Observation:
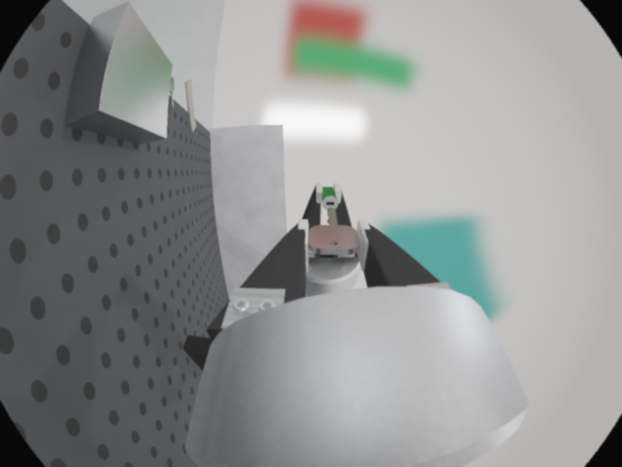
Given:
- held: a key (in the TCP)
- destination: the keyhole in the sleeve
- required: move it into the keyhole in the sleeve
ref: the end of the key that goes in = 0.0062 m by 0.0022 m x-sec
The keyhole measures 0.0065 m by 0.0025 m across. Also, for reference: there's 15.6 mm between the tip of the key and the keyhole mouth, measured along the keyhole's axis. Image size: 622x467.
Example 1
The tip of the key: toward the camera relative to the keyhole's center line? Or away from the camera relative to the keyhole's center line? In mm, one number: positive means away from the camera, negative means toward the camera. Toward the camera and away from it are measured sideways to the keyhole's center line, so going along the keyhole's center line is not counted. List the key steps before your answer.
Tip at (330, 209), keyhole at (330, 203)
Gap along the axis ≈ 15.6 mm
Pushed straight in, it lands at (329, 202)
Its miss has a component of 1.7 px toward the camera
Scale that way ≈ 1.21 px/mm
Offset = 1.7 / 1.21 = 1.4 mm
Answer: -1.4
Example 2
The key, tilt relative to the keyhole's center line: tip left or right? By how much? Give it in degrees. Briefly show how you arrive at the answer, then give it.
Tip at (330, 209)
50 mm back along its center line: (333, 244)
If it were straight, that would be at (338, 243)
The difference has a component of 5.0 px left
At about 1.97 px/mm, that's 5.0 / 1.97 = 2.5 mm
Its rear end leans asin(2.5 / 50) = 3° that way, so its tip points right
Answer: 3° right
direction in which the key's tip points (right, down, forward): [0.03, -0.47, 0.88]
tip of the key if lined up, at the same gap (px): (331, 210)
